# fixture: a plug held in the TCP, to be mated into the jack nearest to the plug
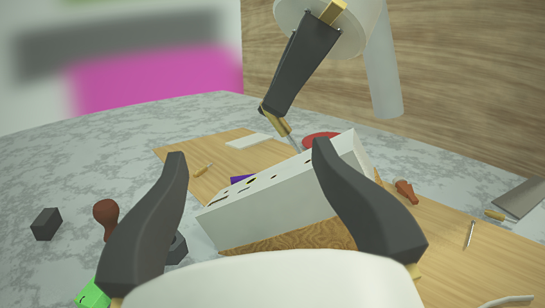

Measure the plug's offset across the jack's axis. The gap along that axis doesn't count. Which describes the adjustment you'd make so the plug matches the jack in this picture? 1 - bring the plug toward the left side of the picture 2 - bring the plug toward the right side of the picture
2

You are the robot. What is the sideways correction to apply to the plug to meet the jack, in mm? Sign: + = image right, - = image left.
+1 mm

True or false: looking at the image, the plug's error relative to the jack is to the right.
False

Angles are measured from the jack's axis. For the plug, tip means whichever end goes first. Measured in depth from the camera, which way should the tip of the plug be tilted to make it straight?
Toward the camera

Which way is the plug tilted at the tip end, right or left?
Right

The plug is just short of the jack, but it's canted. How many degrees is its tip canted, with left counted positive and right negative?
-5°
